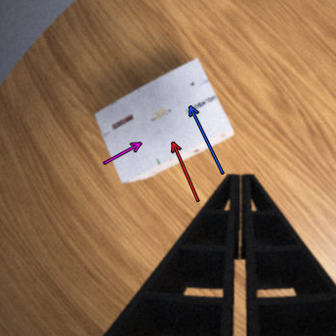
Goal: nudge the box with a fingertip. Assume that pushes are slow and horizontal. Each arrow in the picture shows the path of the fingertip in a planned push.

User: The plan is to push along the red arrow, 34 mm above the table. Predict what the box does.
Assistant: It slides along with almost no turn.
